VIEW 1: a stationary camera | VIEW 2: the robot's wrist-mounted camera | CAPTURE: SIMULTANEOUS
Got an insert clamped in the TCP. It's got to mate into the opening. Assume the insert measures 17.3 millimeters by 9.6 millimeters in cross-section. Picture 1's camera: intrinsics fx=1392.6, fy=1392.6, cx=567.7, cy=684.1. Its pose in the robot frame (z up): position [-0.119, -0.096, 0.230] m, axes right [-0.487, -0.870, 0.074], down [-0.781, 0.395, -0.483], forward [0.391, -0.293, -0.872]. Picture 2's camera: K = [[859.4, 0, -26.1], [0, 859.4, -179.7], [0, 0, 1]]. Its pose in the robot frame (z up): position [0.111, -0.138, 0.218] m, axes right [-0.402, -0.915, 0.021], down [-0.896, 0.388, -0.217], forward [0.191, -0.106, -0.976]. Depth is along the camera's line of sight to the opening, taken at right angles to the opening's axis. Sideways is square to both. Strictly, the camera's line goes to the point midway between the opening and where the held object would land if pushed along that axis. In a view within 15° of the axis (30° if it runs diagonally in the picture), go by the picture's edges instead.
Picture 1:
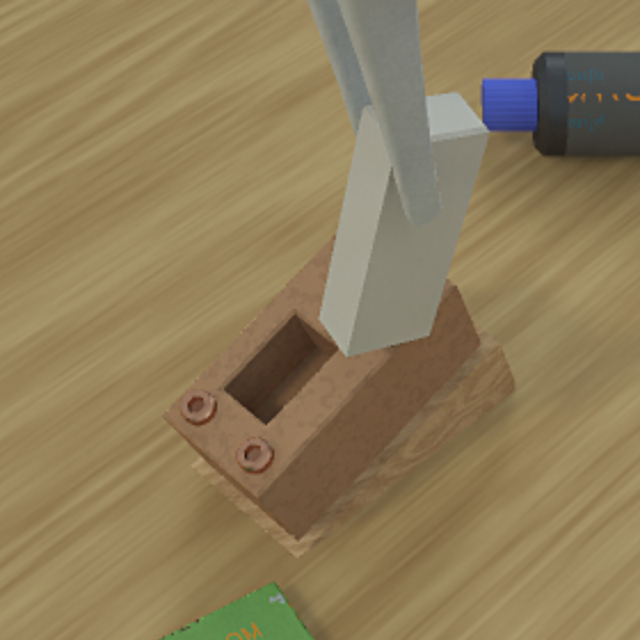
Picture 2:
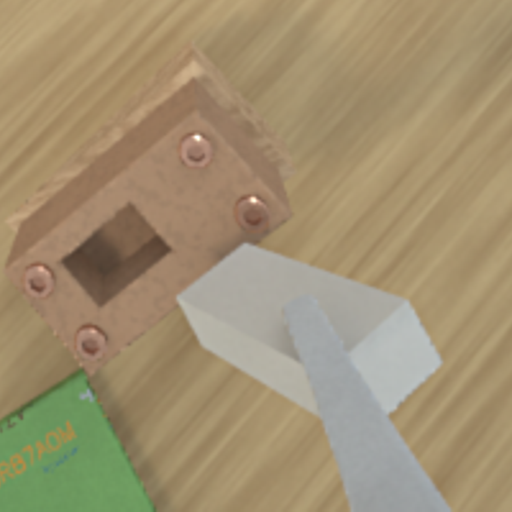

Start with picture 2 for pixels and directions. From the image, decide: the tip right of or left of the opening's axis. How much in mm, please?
20.4 mm right

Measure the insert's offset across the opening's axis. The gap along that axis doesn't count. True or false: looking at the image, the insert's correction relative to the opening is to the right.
False

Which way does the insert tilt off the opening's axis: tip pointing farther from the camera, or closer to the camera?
Farther

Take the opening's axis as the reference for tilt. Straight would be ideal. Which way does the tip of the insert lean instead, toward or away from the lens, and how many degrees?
Away from the lens, 18°

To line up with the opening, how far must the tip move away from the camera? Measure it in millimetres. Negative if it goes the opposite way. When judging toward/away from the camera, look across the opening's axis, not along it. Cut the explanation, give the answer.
-0.1

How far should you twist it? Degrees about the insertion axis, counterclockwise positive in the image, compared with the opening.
+14

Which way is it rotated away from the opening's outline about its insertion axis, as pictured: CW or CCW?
CW

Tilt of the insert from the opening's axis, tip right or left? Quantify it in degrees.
27 degrees left

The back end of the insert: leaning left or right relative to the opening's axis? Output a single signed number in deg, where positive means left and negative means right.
-27
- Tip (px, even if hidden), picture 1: [374, 330]
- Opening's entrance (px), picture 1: [279, 367]
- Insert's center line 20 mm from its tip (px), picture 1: [396, 242]
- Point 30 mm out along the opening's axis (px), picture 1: [216, 281]
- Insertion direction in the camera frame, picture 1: [0.15, 0.26, 0.96]
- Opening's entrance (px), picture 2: [115, 257]
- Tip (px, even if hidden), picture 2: [222, 292]
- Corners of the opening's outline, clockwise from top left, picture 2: [59, 263], [130, 204], [172, 252], [99, 310]
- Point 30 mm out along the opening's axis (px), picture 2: [104, 346]
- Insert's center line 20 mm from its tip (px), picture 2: [284, 321]
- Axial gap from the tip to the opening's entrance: 8.1 mm
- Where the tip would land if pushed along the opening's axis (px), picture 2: [219, 270]
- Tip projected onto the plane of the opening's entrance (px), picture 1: [386, 352]

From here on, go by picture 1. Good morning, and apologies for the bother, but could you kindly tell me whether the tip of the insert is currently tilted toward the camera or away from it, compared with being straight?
Toward
